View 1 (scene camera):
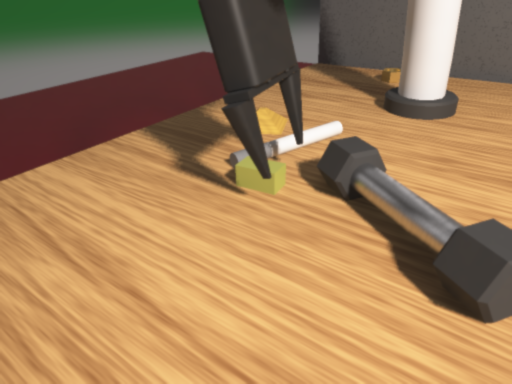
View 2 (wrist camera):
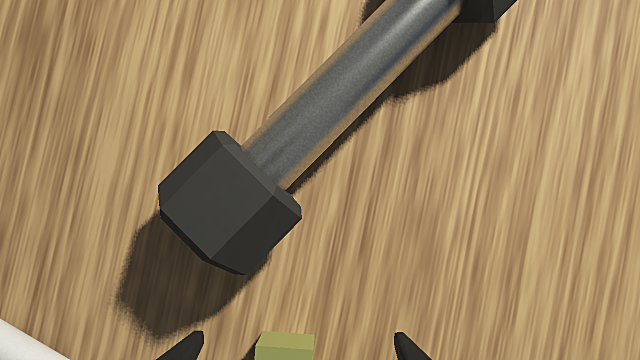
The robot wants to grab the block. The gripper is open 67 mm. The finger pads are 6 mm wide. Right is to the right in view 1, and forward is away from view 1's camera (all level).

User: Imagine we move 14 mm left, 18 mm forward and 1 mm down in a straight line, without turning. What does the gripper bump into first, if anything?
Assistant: Nothing
